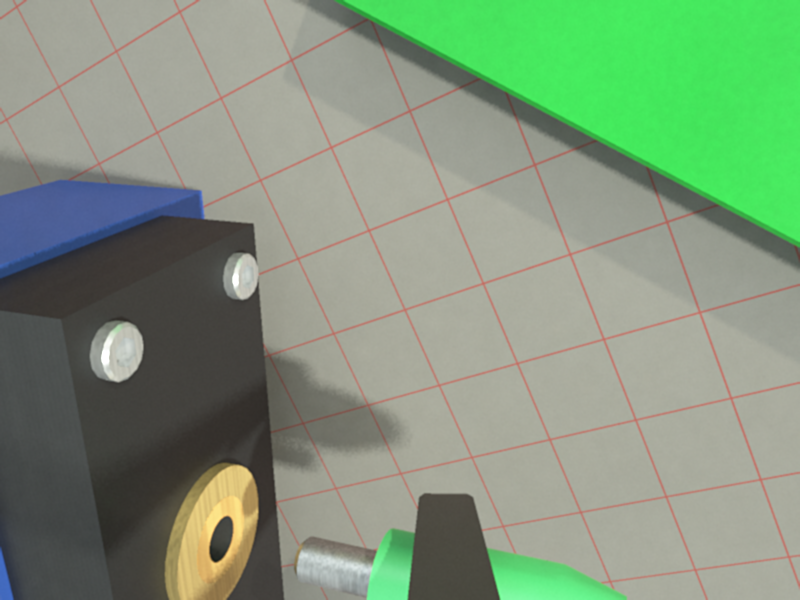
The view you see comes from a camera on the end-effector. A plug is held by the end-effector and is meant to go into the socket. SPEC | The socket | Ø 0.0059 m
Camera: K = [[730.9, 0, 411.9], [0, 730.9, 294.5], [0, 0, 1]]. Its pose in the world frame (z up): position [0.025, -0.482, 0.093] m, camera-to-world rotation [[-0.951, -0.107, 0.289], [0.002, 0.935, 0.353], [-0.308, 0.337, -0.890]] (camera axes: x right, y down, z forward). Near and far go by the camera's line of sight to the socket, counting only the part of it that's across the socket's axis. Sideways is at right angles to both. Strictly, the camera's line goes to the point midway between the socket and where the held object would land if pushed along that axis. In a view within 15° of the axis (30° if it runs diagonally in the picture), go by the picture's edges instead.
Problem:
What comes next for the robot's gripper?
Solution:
It's lined up and straight, so guide it straight in.
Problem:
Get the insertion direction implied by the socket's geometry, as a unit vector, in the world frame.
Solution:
[1.00, 0.00, 0.00]
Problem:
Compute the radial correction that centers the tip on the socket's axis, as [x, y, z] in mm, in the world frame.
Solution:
[0.0, 0.0, 0.0]
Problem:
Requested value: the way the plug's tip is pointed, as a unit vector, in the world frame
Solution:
[1.00, 0.00, 0.00]
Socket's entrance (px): [221, 539]
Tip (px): [300, 557]
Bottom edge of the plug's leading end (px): [296, 573]
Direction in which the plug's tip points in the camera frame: [-0.95, -0.11, 0.29]
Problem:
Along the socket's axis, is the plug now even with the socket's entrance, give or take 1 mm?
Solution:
No
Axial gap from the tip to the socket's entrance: 11 mm
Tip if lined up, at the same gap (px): [300, 557]
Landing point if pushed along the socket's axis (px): [221, 539]
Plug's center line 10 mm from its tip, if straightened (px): [376, 575]
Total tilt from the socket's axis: 0 degrees
